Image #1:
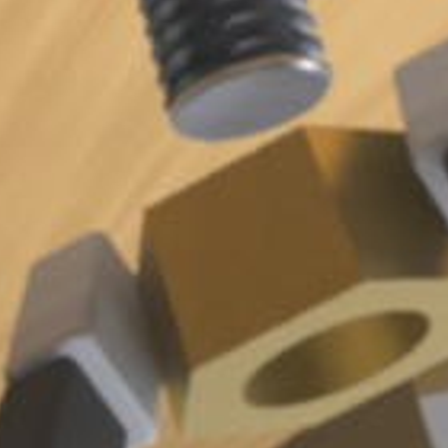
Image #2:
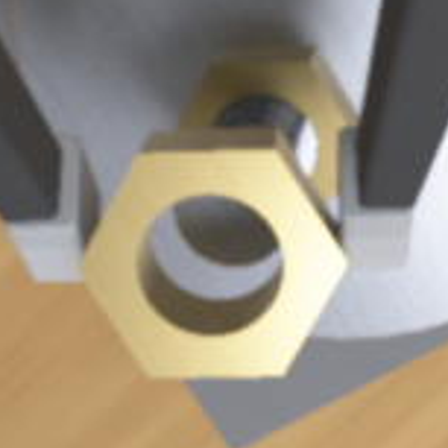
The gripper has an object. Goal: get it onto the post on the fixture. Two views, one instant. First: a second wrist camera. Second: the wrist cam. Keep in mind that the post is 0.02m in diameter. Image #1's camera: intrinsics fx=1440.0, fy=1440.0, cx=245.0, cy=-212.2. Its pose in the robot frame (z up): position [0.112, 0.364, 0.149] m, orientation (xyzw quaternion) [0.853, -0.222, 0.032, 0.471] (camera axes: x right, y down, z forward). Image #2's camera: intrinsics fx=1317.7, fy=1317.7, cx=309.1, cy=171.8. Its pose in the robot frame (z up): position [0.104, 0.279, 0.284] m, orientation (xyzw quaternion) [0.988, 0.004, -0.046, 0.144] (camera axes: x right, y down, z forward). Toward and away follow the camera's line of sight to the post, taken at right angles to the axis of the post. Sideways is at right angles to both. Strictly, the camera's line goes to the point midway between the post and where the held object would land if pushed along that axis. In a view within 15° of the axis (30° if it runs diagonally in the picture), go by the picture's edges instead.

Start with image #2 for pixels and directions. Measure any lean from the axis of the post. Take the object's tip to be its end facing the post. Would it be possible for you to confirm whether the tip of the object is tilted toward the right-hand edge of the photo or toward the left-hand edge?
It is tilted toward the left-hand edge.
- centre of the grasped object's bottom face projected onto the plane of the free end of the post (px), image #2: (231, 207)
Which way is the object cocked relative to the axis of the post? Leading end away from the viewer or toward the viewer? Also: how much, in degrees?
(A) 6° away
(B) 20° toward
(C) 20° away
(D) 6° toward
A
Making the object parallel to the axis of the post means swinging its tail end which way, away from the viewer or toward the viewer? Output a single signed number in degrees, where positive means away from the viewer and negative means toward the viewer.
6
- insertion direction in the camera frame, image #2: [0.09, -0.28, 0.95]
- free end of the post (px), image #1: (252, 105)
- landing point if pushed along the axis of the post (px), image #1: (249, 103)
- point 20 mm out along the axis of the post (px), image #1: (303, 278)
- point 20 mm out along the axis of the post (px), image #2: (211, 256)
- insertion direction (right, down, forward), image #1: [-0.26, -0.79, 0.55]
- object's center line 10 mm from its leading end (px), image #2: (214, 252)
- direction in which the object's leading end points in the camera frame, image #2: [0.00, -0.22, 0.98]
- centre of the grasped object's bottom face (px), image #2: (219, 233)
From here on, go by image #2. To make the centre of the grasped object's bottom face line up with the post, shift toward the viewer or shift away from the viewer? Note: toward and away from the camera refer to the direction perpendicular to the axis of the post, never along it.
away
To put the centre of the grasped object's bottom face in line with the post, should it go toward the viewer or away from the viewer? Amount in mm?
1 mm away
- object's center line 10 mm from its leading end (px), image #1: (313, 295)
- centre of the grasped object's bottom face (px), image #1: (280, 209)
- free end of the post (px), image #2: (232, 213)
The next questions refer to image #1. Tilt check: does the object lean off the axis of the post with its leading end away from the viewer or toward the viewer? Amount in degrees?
5° away
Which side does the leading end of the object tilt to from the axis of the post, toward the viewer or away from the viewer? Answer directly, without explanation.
away
